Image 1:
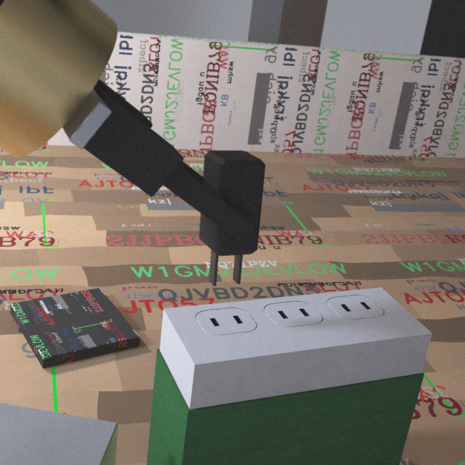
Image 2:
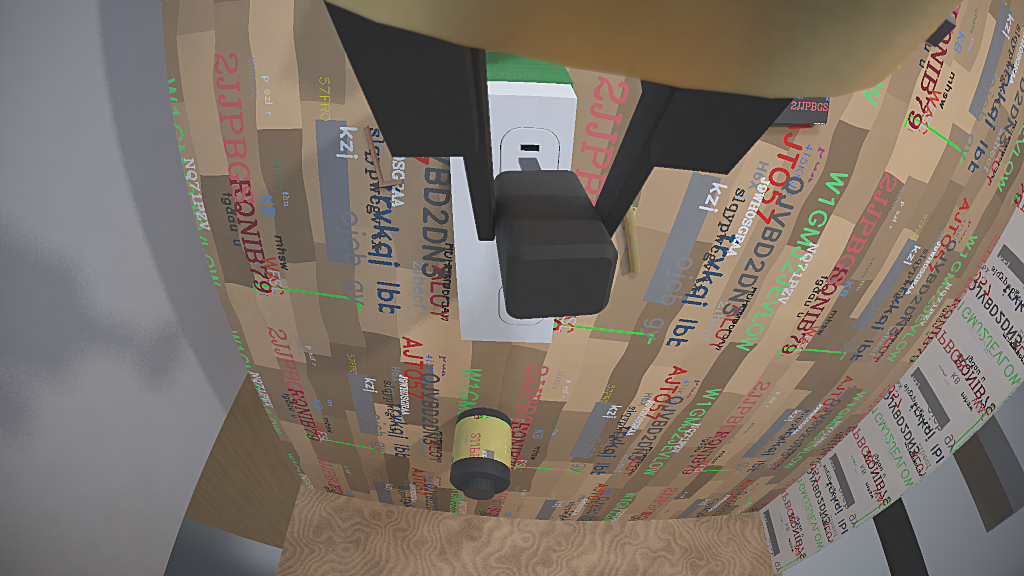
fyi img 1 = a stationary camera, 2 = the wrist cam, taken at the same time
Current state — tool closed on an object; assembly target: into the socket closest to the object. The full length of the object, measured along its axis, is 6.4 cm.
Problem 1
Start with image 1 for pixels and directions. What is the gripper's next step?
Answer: Swing the object's back end 3° right and 7° to the near side, pivoting on its tip. Move the object 3.4 mm right and 3.3 mm to the far side. Then slide it straight in.
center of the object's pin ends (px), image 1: [224, 283]
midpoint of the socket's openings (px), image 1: [226, 320]
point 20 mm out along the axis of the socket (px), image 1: [230, 286]
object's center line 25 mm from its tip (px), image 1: [228, 234]
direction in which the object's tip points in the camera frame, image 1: [-0.08, 0.95, 0.30]
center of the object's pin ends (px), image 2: [526, 175]
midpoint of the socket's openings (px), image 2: [529, 162]
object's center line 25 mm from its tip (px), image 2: [537, 209]
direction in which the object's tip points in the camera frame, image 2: [-0.11, -0.64, 0.76]
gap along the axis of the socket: 23.2 mm
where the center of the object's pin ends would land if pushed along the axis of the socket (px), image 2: [526, 152]
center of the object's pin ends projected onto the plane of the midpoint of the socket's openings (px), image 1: [219, 323]
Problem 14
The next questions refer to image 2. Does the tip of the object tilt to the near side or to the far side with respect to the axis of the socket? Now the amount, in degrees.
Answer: near side, 1°
